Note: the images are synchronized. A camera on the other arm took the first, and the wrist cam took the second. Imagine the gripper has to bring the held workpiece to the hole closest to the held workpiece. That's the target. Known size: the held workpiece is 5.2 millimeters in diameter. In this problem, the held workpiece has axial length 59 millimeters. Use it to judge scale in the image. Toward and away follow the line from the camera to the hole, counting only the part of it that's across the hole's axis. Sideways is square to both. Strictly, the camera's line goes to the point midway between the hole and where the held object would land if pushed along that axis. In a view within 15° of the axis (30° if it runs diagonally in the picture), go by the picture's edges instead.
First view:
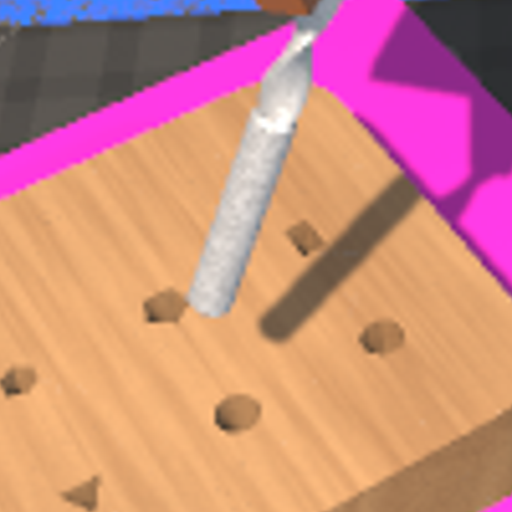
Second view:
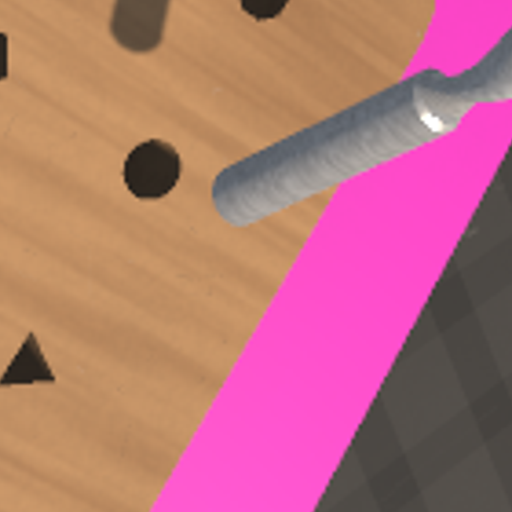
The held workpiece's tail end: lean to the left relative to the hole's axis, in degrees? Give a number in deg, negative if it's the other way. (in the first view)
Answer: -27
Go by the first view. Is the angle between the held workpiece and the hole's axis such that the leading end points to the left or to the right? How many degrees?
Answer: 27° left
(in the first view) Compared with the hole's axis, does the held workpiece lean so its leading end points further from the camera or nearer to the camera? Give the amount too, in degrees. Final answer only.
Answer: 7° nearer
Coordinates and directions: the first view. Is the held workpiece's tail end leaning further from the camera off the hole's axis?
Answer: yes
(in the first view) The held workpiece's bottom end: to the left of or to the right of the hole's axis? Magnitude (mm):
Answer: 0.1 mm left
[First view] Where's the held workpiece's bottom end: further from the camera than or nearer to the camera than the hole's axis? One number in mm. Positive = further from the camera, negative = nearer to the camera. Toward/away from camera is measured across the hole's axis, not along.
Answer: 0.0
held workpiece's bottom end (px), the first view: (208, 305)
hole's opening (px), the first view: (237, 413)
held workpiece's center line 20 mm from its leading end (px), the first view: (258, 164)
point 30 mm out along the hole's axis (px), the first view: (194, 249)
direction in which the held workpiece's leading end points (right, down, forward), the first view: [-0.33, 0.82, 0.47]
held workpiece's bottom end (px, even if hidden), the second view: (233, 197)
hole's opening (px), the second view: (152, 169)
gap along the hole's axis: 20.4 mm
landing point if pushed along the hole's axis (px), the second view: (151, 169)
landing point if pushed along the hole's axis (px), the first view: (236, 413)
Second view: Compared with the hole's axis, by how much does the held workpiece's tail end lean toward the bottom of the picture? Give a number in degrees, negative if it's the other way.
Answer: -27
